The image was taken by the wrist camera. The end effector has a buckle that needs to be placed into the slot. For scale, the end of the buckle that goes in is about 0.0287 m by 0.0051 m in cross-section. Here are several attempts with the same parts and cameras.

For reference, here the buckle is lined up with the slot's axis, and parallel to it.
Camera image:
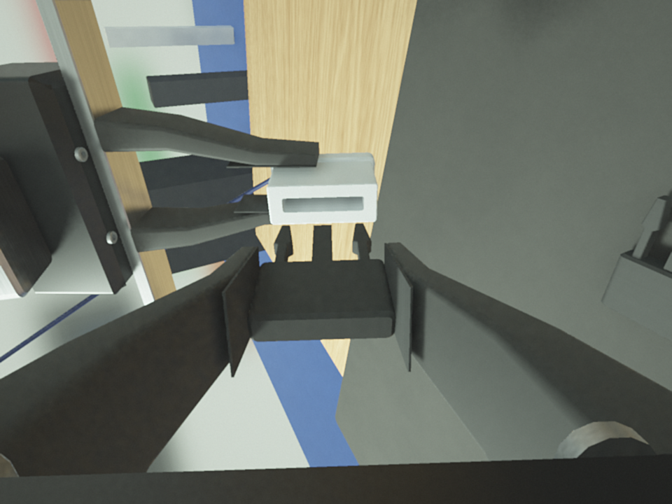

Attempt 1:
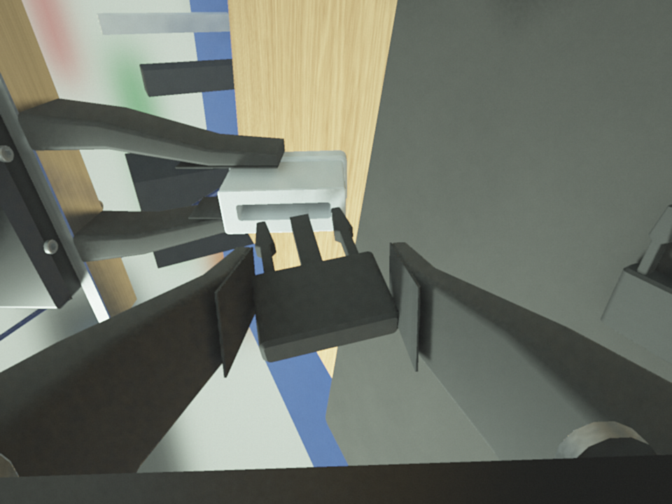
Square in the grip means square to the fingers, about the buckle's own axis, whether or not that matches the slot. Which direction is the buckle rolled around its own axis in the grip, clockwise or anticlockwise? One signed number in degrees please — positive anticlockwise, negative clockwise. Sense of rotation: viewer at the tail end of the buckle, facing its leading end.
2
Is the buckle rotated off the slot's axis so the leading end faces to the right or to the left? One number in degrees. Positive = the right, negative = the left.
-14
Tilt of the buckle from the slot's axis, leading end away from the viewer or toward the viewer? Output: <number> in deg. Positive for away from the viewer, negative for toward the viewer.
-7
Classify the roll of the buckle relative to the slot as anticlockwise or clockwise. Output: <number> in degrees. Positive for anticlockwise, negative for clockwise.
3
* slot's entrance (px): (283, 211)
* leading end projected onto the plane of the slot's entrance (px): (300, 215)
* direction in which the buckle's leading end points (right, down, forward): [-0.24, -0.66, 0.71]

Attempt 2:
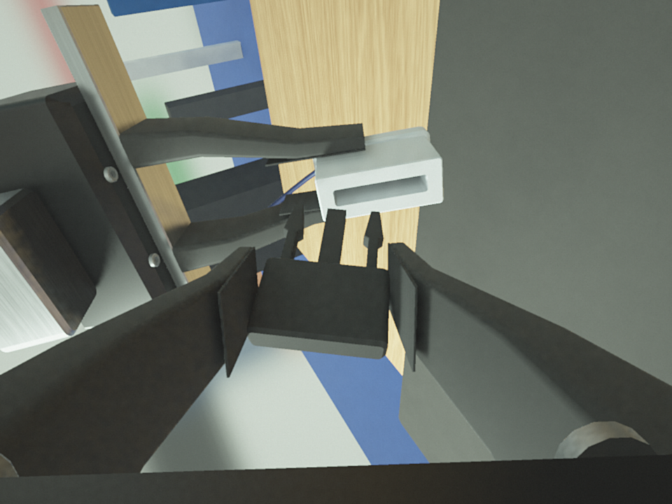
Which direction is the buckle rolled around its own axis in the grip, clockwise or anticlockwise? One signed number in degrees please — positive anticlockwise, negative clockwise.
-2
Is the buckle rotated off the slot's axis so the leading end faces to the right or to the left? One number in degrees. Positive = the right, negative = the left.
11
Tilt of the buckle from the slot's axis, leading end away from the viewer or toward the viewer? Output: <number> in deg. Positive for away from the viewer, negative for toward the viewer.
-15
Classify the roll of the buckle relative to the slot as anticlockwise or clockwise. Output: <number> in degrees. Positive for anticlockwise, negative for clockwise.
-12
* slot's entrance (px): (380, 190)
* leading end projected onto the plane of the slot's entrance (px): (336, 205)
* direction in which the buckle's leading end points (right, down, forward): [0.11, -0.75, 0.66]
